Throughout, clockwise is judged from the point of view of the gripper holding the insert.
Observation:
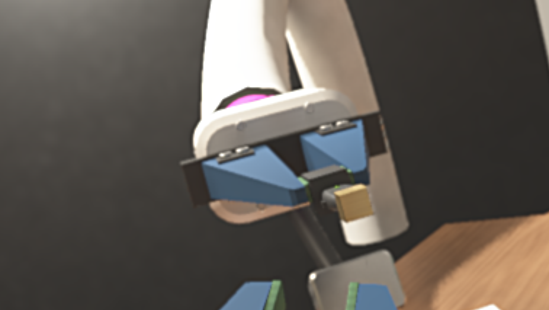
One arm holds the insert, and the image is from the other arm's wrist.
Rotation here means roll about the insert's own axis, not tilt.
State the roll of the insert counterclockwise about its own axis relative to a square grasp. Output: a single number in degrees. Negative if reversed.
-1
